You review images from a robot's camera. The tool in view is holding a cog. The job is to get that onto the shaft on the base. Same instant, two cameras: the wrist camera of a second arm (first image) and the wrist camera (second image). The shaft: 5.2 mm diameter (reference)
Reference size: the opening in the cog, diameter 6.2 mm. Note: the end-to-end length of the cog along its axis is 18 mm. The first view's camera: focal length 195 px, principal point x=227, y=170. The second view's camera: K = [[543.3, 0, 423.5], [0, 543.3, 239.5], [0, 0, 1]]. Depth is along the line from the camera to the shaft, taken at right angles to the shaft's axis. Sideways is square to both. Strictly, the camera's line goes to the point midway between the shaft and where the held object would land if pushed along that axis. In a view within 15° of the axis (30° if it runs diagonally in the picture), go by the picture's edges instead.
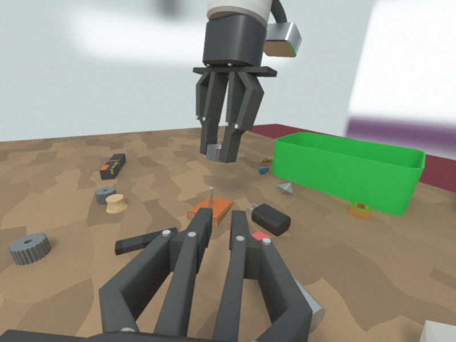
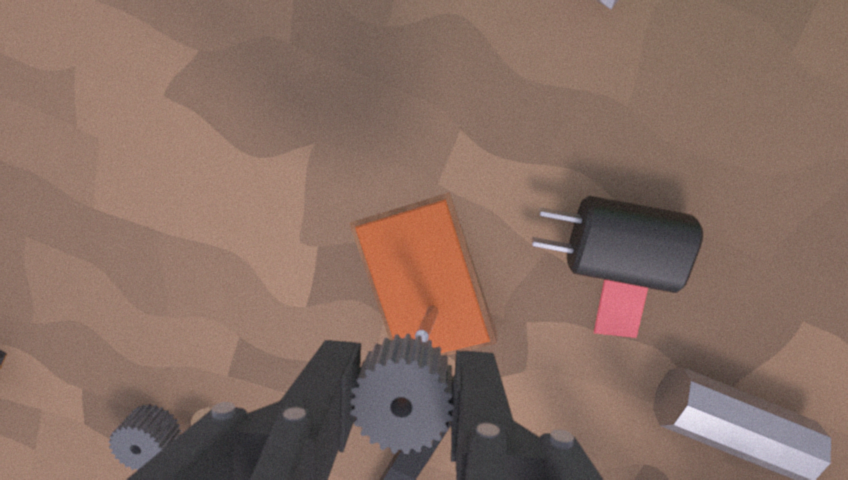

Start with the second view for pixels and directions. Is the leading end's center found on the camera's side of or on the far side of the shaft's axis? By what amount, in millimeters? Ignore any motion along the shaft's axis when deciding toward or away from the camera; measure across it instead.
4.3 mm to the camera's side
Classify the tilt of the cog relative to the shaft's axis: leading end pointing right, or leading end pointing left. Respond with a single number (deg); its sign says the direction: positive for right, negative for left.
-6
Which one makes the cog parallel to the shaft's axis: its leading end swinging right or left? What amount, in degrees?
6 degrees right
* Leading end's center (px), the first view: x=216, y=159
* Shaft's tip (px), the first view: x=211, y=187
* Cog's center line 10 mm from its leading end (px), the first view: x=217, y=152
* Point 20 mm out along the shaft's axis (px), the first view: x=212, y=173
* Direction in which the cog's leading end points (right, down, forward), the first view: [-0.16, 0.94, 0.30]
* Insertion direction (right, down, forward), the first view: [-0.08, 0.97, 0.23]
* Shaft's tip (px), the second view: x=421, y=337
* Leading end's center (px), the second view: x=407, y=377
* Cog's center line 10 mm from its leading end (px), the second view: x=403, y=393
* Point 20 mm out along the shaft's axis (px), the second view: x=411, y=360
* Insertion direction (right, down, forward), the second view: [0.16, -0.21, 0.97]
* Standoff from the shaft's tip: 40.3 mm
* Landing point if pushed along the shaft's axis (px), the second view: x=427, y=328
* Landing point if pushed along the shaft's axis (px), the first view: x=214, y=187
